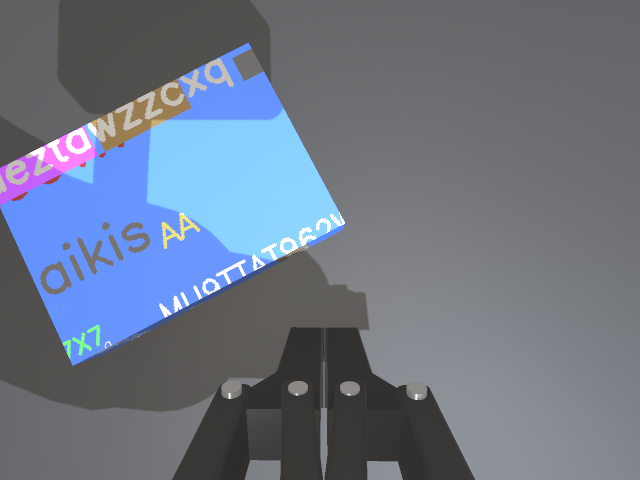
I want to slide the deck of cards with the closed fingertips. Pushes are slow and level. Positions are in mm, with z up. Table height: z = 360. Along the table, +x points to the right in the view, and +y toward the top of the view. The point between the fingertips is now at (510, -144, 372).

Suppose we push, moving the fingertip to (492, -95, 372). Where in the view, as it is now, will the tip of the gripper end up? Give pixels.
(267, 191)

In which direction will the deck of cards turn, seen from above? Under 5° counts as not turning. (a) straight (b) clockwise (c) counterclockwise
c

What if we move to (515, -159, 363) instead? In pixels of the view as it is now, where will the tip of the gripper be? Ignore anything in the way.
(338, 388)
